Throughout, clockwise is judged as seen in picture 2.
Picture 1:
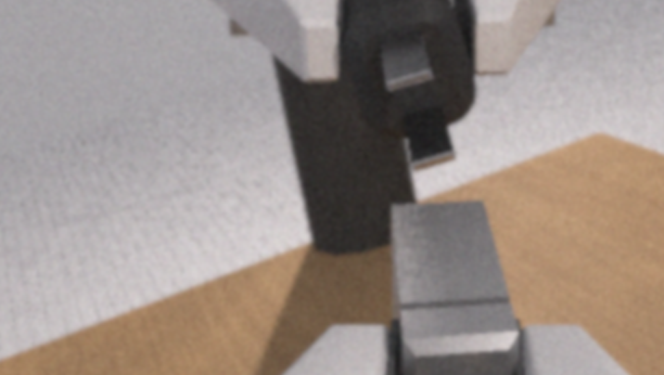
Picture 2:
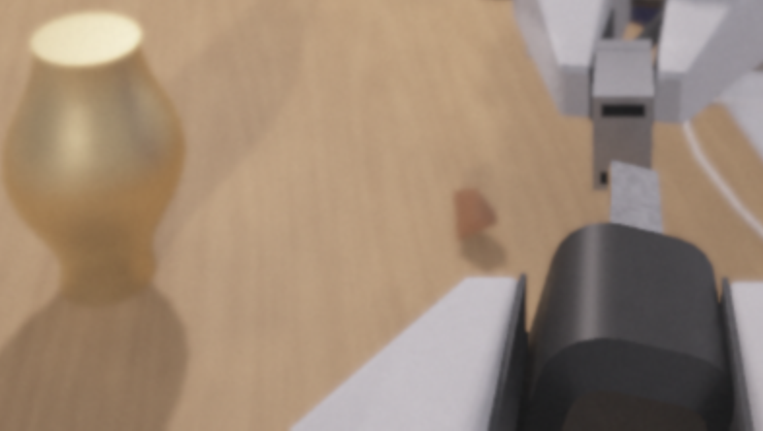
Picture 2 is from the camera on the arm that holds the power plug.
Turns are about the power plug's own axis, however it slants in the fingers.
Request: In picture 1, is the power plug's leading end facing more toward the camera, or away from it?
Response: toward
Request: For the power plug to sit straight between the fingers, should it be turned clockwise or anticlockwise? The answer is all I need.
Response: anticlockwise
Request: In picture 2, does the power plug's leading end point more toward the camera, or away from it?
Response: away
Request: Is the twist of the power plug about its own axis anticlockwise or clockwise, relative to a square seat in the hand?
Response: clockwise
